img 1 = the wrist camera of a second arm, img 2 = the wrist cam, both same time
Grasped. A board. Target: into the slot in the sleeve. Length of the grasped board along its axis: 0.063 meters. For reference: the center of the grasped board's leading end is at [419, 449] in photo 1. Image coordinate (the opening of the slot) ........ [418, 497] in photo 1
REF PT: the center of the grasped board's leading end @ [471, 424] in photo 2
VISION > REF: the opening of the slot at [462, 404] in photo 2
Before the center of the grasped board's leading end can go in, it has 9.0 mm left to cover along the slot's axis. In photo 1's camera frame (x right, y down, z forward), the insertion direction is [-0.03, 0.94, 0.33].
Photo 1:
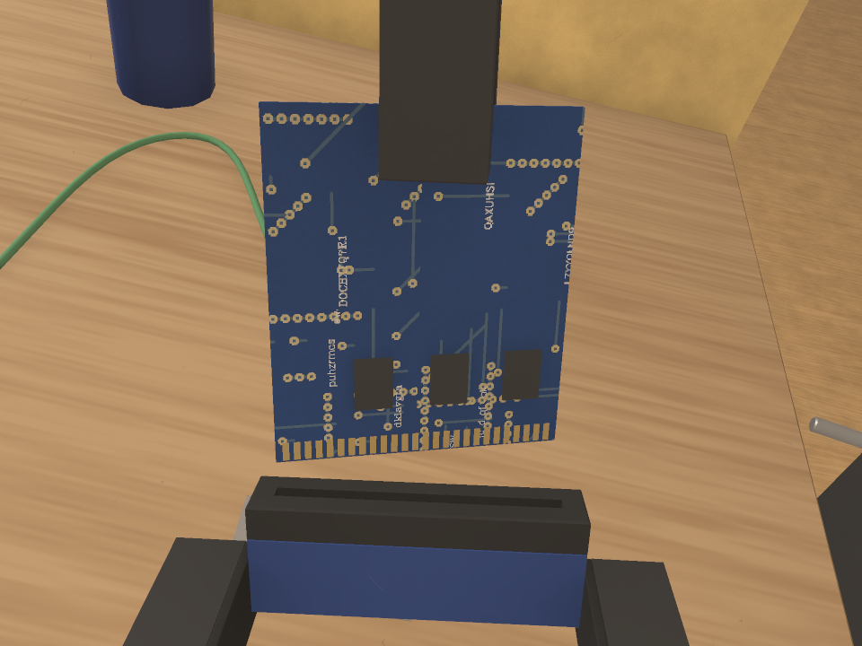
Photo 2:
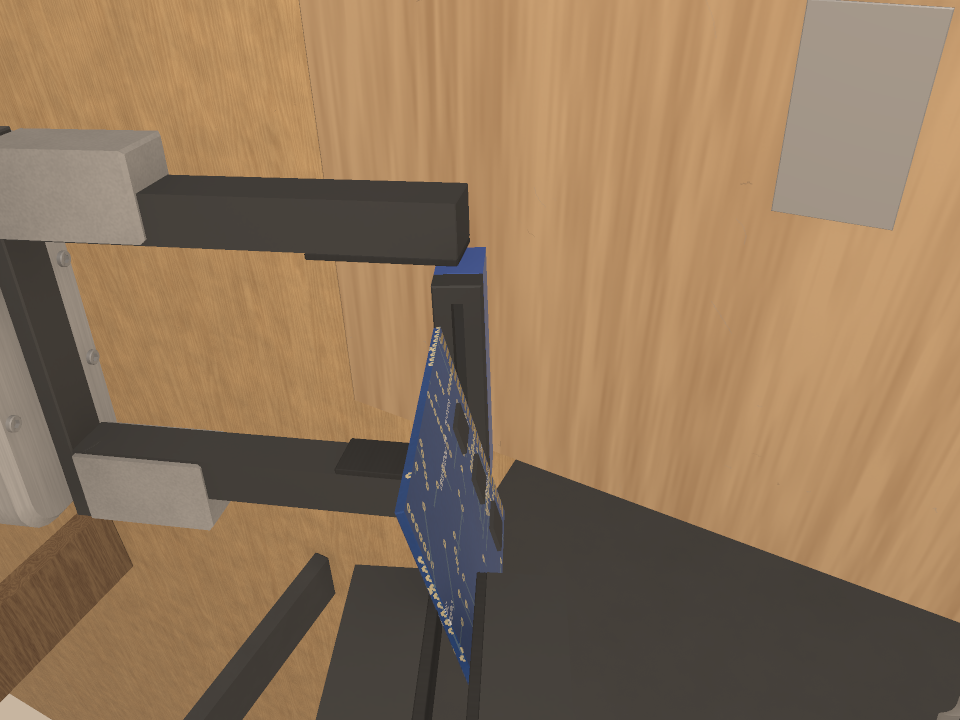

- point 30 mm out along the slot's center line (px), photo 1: [422, 352]
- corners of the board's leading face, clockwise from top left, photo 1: [279, 458], [548, 437], [551, 440], [280, 462]
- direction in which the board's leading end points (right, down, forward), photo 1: [-0.03, 0.94, 0.33]
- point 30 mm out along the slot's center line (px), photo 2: [453, 479]
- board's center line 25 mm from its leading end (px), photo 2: [464, 491]
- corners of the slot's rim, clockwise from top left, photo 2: [450, 304], [463, 303], [472, 493], [461, 493]
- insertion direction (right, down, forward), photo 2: [0.05, -0.49, 0.87]
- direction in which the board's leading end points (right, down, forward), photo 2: [0.05, -0.49, 0.87]
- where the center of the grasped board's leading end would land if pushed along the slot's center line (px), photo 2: [473, 404]
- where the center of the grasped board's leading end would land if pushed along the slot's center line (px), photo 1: [418, 490]

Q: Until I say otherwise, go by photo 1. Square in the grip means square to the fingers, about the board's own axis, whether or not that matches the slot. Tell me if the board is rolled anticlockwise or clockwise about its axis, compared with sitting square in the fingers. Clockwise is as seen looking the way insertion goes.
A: anticlockwise

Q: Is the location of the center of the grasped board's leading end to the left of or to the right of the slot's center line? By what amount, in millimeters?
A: 0.0 mm

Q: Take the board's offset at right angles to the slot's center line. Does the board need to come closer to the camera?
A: Yes.

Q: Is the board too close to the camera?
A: No.

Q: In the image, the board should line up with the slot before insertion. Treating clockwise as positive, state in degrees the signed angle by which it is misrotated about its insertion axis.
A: -14°

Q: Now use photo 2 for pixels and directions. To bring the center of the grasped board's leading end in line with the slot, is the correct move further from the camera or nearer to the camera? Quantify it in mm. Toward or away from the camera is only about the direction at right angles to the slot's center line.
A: 0.5 mm further
